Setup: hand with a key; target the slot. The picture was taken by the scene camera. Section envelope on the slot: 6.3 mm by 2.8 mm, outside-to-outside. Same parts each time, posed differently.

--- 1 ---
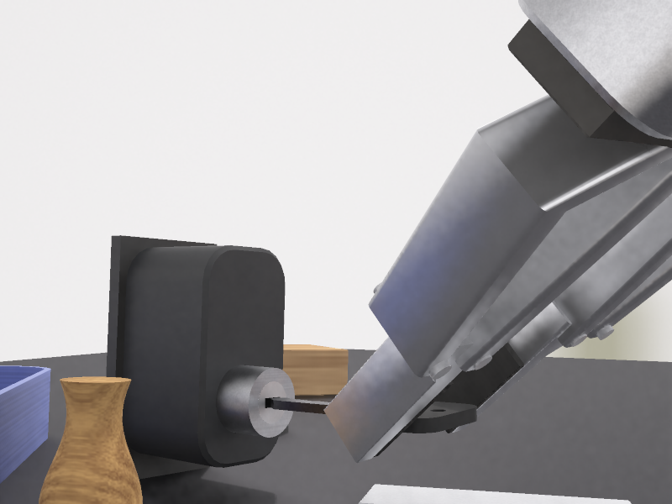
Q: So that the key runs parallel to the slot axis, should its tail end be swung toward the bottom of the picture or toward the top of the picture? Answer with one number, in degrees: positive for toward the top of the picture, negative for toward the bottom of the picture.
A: -1.1
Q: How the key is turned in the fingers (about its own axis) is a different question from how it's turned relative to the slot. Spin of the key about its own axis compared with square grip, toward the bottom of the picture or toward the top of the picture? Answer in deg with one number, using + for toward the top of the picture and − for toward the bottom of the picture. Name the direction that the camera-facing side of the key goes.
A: 2.5
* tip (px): (272, 402)
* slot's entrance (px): (272, 402)

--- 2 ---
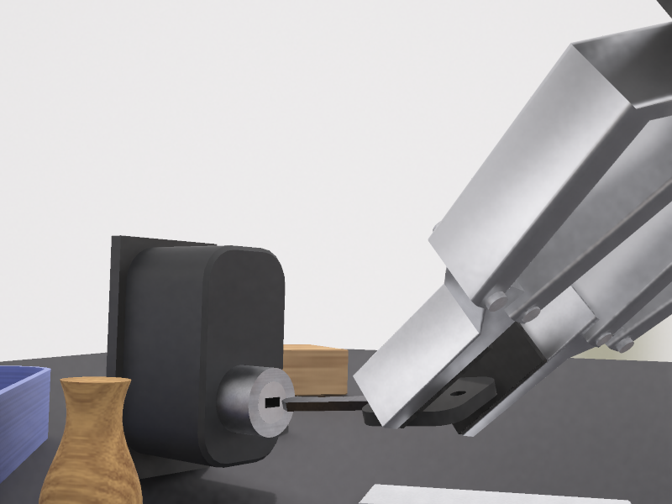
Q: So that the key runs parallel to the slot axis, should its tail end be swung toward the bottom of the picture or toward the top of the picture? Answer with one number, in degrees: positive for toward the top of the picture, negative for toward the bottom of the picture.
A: -6.0
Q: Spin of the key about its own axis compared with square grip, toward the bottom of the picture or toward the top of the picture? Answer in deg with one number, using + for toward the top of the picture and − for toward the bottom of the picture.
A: -22.6
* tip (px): (284, 403)
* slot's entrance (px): (272, 402)

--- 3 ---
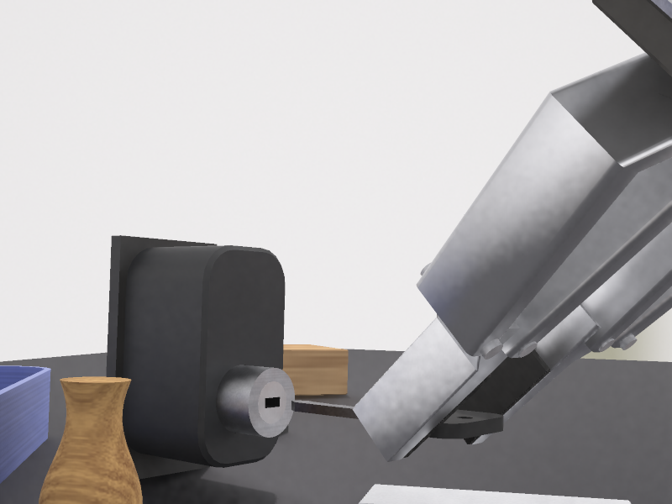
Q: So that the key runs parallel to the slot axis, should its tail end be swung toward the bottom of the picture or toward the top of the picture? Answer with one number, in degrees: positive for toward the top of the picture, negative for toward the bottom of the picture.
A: 0.0
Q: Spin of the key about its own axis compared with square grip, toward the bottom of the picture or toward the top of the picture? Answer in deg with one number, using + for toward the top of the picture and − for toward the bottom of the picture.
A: 0.0
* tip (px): (293, 405)
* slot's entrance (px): (272, 402)
